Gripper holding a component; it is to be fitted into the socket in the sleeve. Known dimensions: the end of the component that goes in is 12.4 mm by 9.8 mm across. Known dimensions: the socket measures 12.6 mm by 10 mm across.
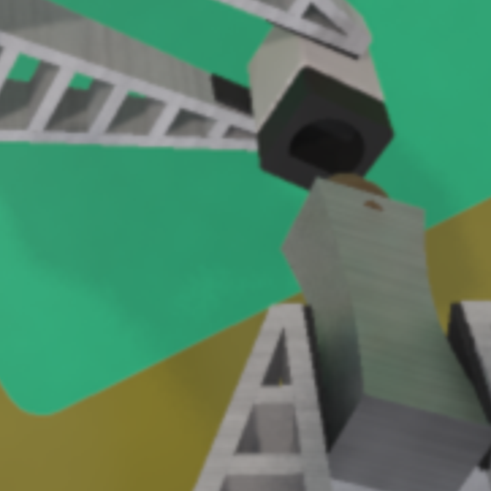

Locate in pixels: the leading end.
(343,195)

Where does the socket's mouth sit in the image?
(326,150)

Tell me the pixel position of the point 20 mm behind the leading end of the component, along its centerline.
(365,284)

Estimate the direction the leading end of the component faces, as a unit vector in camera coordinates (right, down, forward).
[-0.02, -0.51, 0.86]

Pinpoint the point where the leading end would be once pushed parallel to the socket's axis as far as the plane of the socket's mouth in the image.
(325,113)

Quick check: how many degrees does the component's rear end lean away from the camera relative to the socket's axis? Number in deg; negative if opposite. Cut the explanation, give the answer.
-1

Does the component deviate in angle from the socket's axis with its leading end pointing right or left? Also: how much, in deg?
1 degree left

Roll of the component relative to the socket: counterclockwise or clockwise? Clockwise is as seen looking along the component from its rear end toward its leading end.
counterclockwise

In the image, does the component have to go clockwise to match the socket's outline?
Yes.

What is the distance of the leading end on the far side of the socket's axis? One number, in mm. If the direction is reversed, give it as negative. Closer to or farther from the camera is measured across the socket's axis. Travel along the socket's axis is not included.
-7.2

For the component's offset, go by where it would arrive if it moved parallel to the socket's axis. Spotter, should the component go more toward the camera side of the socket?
No
